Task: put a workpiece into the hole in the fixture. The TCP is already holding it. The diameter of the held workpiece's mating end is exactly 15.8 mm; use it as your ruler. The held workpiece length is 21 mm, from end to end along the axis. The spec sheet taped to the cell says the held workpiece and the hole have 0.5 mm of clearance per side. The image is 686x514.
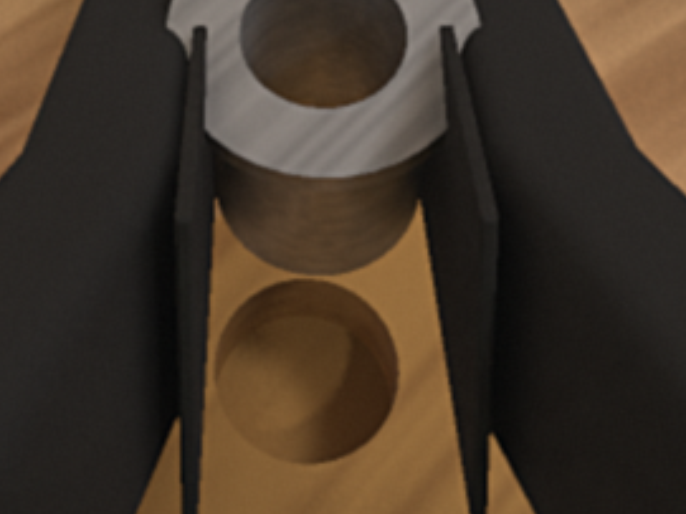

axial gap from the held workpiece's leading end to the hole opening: 34.4 mm
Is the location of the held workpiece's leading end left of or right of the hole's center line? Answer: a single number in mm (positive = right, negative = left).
-0.8
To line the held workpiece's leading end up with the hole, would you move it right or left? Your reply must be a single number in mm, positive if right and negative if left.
+0.8
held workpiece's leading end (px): x=317, y=178
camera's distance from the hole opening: 17.3 cm
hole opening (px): x=306, y=368
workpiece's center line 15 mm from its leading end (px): x=321, y=79
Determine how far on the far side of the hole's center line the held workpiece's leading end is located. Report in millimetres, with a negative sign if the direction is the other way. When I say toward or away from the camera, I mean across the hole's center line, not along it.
+3.1
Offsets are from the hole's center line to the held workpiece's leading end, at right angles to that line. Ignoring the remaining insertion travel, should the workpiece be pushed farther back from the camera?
No.
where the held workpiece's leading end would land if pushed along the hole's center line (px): x=301, y=333
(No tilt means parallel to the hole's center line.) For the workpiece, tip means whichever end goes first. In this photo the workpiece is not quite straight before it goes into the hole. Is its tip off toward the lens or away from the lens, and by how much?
Toward the lens, 3.1°
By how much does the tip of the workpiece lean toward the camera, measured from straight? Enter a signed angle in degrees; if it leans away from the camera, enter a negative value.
3.1°
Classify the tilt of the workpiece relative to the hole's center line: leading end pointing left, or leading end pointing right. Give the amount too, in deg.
1.8 deg right
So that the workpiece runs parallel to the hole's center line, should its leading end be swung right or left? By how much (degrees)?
1.8 deg left
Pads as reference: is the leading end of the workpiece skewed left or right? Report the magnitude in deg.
0.0 deg
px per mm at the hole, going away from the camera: 11.0
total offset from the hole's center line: 3.2 mm
